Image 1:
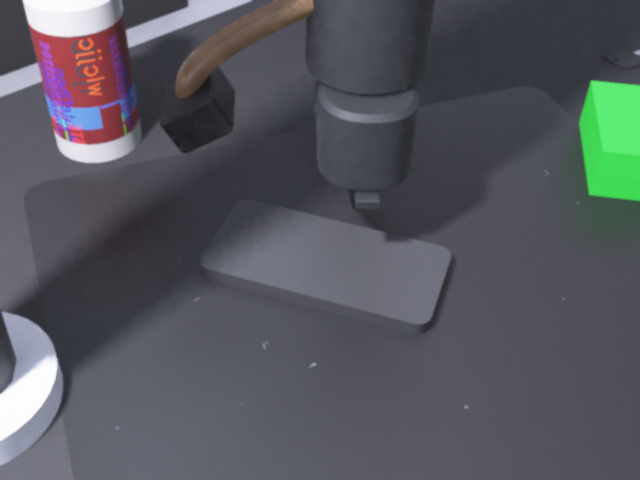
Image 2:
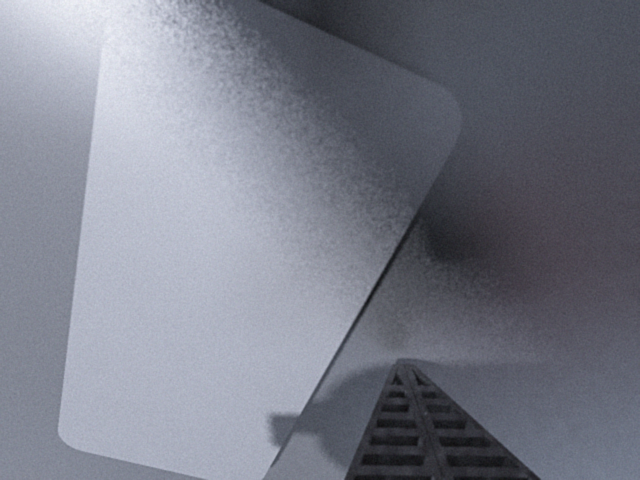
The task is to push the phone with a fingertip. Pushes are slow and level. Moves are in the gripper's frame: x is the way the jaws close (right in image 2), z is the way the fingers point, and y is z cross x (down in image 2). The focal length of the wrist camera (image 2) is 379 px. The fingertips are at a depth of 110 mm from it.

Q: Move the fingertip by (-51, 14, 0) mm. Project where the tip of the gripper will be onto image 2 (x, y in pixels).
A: (231, 399)

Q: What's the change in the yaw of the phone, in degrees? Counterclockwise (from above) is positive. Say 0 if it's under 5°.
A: -20
